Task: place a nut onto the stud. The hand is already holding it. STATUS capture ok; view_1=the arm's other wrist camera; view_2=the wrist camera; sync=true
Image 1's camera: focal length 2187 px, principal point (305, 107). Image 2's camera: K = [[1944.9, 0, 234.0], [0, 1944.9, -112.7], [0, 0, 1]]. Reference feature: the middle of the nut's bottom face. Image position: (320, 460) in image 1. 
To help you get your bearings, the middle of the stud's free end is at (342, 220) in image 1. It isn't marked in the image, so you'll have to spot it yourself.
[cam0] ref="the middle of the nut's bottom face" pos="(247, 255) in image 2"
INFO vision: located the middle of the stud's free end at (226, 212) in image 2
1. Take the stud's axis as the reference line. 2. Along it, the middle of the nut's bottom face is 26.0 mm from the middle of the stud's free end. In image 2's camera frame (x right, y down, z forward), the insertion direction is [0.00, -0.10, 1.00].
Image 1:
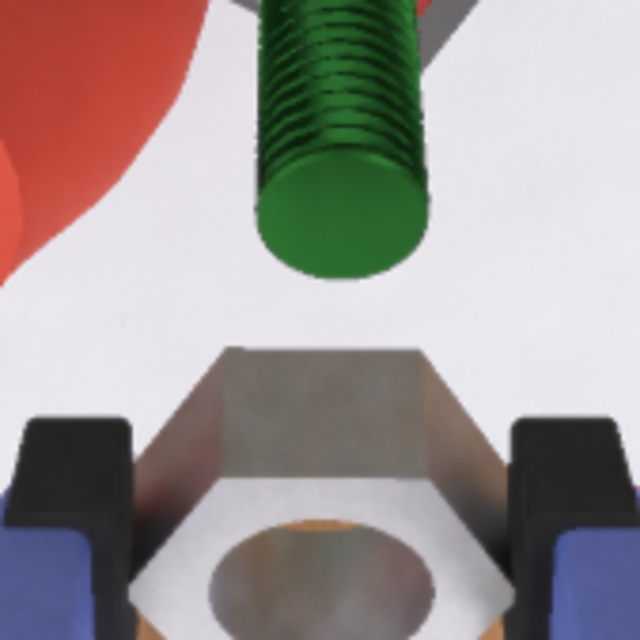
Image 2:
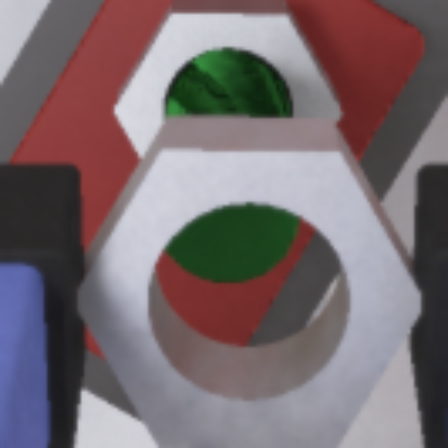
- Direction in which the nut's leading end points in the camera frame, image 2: [0.00, -0.10, 1.00]
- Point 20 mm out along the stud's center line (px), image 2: (225, 268)
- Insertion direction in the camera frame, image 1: [0.00, -0.62, 0.79]
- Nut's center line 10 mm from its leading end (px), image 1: (321, 558)
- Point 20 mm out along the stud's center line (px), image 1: (345, 381)
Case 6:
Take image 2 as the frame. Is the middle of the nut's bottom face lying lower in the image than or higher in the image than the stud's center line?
Higher
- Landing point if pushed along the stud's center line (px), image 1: (318, 245)
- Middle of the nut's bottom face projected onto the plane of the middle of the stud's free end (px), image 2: (246, 184)
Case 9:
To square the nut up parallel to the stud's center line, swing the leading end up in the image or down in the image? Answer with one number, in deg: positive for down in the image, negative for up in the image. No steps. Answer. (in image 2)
0
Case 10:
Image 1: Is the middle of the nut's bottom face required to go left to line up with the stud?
No
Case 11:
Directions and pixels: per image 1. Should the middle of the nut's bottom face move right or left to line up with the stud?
Right
